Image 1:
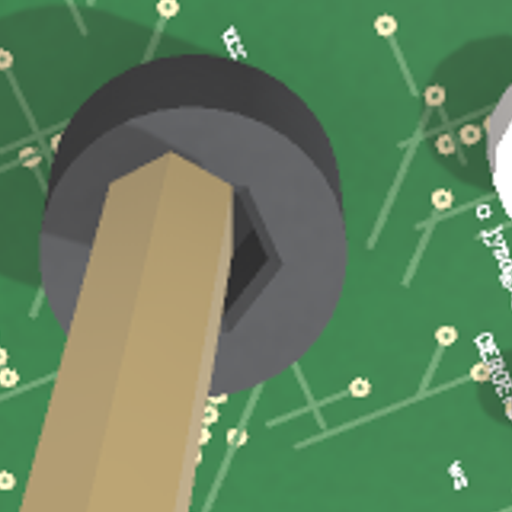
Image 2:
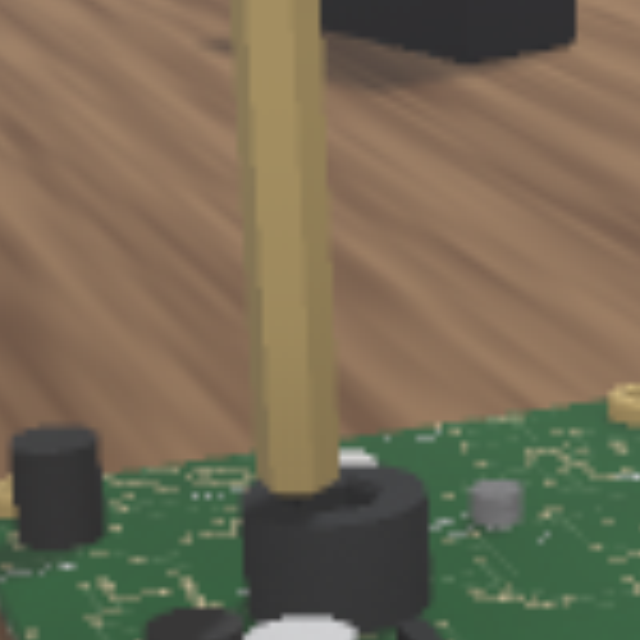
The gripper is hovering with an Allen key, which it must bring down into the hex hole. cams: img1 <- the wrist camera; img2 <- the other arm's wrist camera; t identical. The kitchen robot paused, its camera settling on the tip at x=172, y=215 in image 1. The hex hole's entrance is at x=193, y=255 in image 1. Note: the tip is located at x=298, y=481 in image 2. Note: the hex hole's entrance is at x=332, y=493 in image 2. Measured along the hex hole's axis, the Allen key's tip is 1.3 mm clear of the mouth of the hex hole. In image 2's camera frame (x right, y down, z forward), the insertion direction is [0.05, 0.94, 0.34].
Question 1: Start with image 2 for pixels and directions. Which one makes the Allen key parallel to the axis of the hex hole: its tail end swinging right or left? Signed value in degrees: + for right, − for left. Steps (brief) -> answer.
Tip at x=298, y=481
30 mm back along its center line: x=278, y=77
If it were straight, that would be at x=269, y=70
The difference has a component of 8.4 px right
At about 14.65 px/mm, that's 8.4 / 14.65 = 0.6 mm
Its tail end leans asin(0.6 / 30) = 1° that way, so its tip points left
Final answer: -1

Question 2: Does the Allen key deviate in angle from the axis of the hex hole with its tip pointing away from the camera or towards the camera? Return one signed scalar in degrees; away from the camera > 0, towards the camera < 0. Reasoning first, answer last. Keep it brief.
If it were straight, the Allen key would be seen about 71° from end-on
It's seen about 67° from end-on
Its tail end leans 71 - 67 = 4° towards the camera, so its tip points away from the camera
Final answer: 4

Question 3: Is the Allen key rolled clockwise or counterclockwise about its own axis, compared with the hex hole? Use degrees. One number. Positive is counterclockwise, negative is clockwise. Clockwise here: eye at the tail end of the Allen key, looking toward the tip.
-24

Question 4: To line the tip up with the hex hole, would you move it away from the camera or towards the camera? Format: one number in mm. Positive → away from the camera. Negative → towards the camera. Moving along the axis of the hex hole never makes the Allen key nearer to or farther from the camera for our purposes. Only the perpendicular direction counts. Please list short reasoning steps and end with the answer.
Image 2: tip at x=298, y=481, hex hole at x=332, y=493
Image 1: tip at x=172, y=215, hex hole at x=193, y=255
Let g be the gap along the axis, d the offset away from image 2's camera, and s the offset to the right in image 2
s ≈ -2.4 mm
In image 2 it looks 1.0 mm out along the axis: 0.94 g + 0.34 d = 1.0
In image 1 it looks -1.0 mm across the axis (right is positive): 0.98 d + 0.19 s = -1.0
Solving: g = 1.3 mm, d = -0.6 mm
Final answer: 0.6
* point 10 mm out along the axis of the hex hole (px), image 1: x=191, y=335
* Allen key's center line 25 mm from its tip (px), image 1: x=120, y=450
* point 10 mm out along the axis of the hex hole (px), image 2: x=324, y=362
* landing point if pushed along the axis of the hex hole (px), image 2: x=299, y=498
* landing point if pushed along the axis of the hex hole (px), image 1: x=172, y=205
